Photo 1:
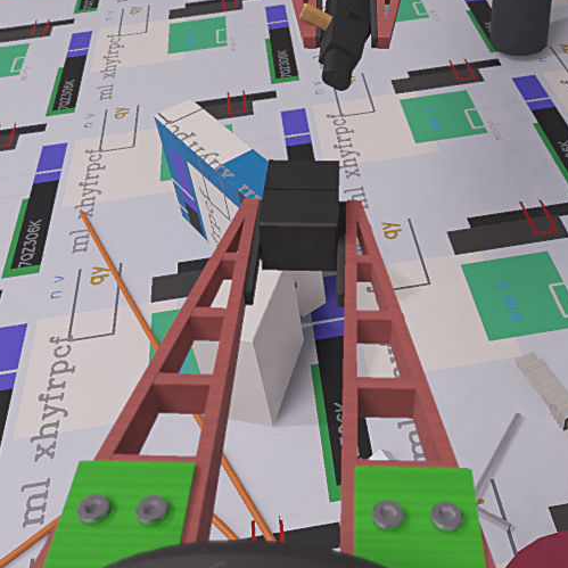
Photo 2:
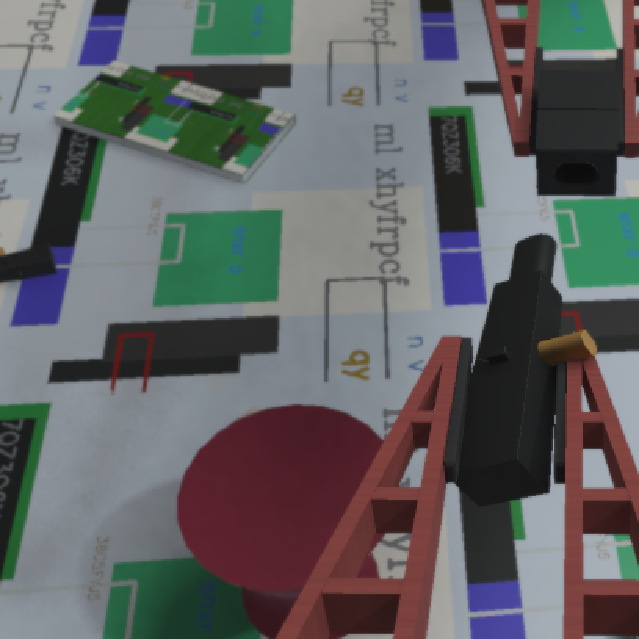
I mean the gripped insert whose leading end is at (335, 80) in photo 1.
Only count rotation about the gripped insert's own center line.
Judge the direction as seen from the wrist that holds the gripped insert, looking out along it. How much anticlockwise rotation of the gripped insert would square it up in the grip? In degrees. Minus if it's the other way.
-28
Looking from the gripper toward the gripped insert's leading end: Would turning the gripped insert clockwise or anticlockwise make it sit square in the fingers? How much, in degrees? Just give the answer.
clockwise, 28°
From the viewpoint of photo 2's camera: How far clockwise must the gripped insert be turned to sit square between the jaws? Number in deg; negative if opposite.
28
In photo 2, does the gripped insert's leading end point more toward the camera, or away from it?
away
